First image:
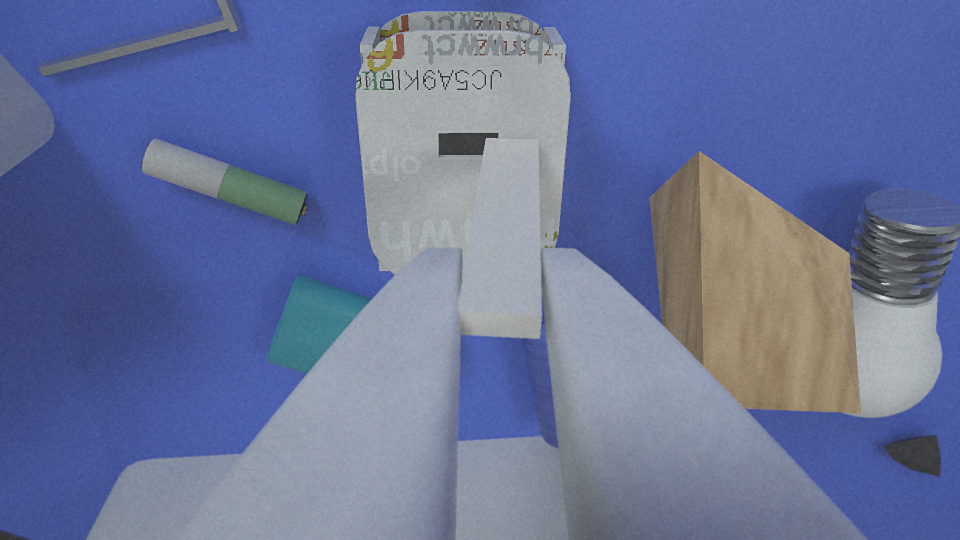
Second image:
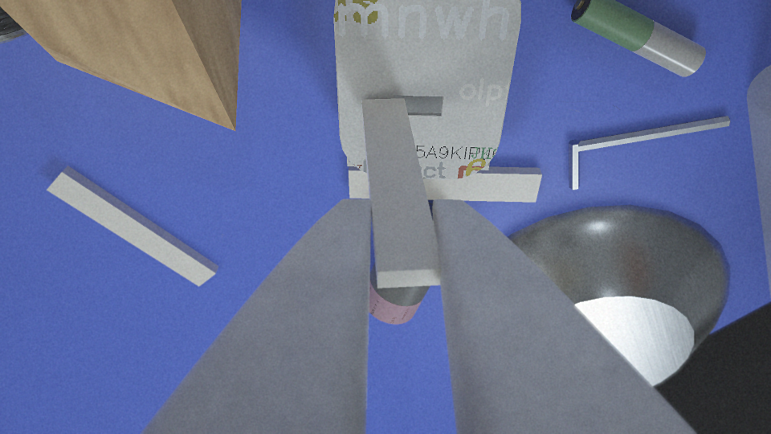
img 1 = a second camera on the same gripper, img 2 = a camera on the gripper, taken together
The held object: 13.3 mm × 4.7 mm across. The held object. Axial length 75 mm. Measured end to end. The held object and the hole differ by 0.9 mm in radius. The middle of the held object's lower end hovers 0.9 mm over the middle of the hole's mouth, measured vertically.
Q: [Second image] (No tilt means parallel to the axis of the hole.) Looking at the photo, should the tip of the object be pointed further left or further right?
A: It should be pointed further right.
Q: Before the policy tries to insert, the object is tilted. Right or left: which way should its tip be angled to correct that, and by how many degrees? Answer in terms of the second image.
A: Right, 6 degrees
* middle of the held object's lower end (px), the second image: (382, 105)
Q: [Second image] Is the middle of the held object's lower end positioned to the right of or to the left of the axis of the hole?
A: left
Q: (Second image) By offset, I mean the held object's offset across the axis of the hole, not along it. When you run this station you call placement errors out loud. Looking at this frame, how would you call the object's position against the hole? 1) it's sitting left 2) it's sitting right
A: 1
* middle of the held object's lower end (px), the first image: (511, 147)
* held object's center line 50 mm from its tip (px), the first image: (504, 246)
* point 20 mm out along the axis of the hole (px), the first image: (470, 179)
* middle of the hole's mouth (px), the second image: (418, 105)
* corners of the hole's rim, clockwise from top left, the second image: (394, 95), (443, 96), (441, 115), (393, 114)
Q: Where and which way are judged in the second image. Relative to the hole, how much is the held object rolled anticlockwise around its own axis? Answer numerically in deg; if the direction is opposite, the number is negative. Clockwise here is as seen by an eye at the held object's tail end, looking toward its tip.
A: 0
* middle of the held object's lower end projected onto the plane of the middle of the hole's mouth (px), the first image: (511, 146)
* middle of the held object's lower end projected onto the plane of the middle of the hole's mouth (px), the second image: (383, 104)
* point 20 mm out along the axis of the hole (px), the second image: (419, 138)
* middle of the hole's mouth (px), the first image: (468, 145)
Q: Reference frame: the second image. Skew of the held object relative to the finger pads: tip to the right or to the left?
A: left
